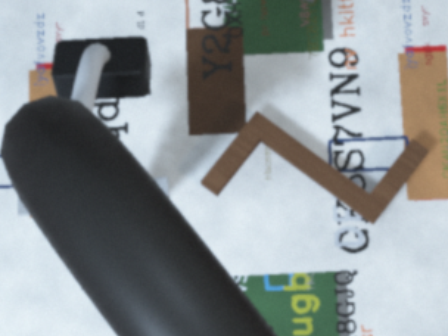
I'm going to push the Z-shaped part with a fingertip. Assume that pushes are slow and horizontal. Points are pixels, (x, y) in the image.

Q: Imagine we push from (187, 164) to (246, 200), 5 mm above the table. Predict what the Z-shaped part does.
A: It slides, and turns counterclockwise by about 15° (seen from above).

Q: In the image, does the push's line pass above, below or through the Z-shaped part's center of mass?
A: Below it

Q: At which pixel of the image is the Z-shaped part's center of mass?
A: (314, 167)

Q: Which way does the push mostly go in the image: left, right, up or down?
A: right
